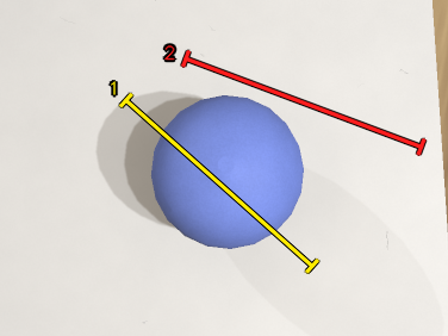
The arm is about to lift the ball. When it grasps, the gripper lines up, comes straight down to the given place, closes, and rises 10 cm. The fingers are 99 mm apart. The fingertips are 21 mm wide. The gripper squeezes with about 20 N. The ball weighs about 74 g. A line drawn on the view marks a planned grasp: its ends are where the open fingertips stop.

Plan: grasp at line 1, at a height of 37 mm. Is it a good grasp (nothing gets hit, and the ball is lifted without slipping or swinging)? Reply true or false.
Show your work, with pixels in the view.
Open fingertips: (126, 100) and (312, 266)
Way in: clear.
The fingers overlap it by 25 mm from their tips.
Width at the pads: 59 mm
Once gripped, the pads press on it about 10° from head-on.
Weight: about 74 g
Center of mass: (227, 172), 6 mm horizontally from the middle of where it's gripped
The pads can hold that.
Answer: true
